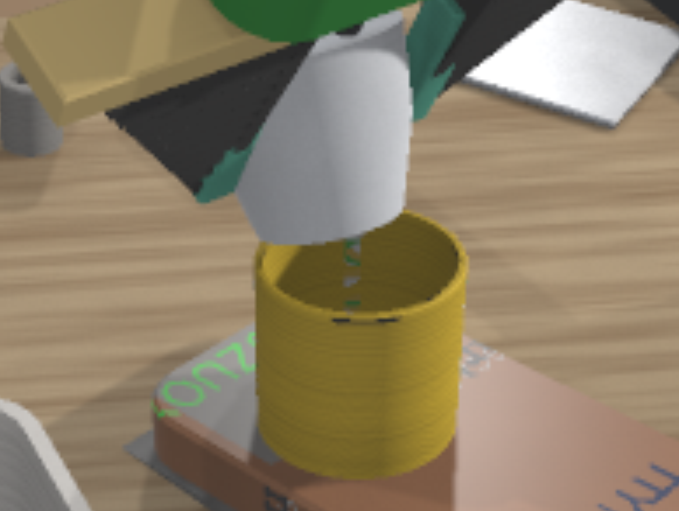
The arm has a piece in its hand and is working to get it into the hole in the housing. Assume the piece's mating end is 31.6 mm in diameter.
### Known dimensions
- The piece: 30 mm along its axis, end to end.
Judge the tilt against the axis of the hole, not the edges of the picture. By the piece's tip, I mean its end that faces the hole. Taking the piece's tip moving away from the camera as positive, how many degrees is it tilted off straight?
-15°
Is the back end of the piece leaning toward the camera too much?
No
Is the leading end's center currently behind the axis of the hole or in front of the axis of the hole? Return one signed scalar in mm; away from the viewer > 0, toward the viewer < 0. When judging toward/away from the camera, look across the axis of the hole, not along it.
+0.8
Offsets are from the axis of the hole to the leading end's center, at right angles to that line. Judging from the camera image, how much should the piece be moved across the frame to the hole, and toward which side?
5.1 mm toward the right
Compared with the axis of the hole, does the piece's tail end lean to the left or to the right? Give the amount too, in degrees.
left, 11°
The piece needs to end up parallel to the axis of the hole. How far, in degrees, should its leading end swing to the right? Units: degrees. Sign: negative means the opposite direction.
-11
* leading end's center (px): (329, 219)
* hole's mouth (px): (360, 257)
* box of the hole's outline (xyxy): [262, 207, 459, 312]
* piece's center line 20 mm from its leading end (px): (306, 97)
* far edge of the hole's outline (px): (360, 206)
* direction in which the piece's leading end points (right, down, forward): [0.22, 0.90, 0.38]
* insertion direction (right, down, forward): [0.05, 0.78, 0.63]
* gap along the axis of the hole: 6.7 mm
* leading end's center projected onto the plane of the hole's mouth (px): (328, 254)
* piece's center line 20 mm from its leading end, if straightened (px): (330, 107)
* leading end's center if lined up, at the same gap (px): (361, 222)
